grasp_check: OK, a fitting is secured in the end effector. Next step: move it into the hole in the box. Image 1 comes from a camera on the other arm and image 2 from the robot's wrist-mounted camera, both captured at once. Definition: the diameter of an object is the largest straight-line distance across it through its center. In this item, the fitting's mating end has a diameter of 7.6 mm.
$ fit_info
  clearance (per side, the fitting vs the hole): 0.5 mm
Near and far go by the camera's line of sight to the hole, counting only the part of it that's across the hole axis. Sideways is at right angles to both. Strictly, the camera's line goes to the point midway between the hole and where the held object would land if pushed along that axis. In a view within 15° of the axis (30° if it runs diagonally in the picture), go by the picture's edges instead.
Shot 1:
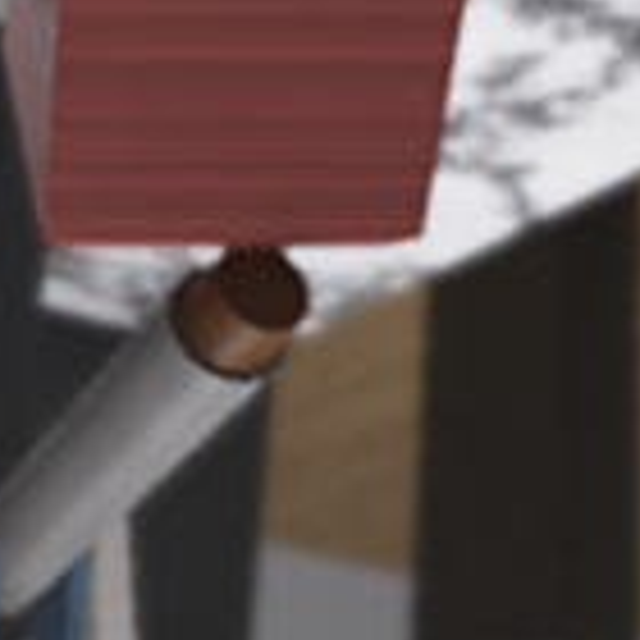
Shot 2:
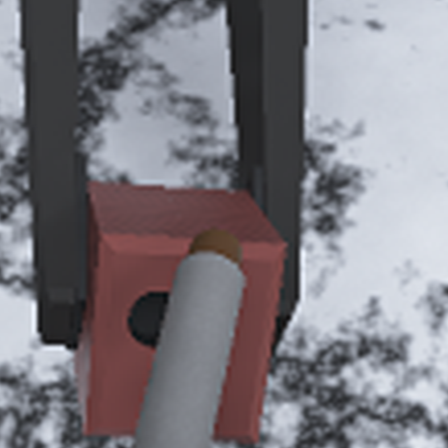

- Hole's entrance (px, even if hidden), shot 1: [143, 182]
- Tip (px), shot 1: [264, 285]
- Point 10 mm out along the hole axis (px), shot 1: [132, 290]
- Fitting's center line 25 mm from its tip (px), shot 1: [135, 420]
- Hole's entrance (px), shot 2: [157, 319]
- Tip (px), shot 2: [216, 248]
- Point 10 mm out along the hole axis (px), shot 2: [165, 341]
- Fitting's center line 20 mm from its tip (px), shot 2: [193, 351]
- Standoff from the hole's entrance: 2 mm
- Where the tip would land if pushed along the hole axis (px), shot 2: [214, 245]
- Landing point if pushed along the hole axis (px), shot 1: [267, 261]

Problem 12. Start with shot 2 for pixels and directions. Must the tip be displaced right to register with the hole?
No

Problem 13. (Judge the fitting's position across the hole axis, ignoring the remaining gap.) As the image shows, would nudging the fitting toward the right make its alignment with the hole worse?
Yes

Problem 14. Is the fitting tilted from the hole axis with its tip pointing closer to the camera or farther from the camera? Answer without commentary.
Closer

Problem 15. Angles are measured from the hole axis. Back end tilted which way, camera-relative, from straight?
Away from the camera.

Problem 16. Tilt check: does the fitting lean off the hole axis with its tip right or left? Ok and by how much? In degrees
26° right

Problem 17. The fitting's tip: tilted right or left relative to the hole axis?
Right

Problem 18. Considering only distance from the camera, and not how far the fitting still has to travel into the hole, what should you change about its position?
Move it farther from the camera

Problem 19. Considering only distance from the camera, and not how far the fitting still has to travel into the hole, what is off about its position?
It is too close to the camera
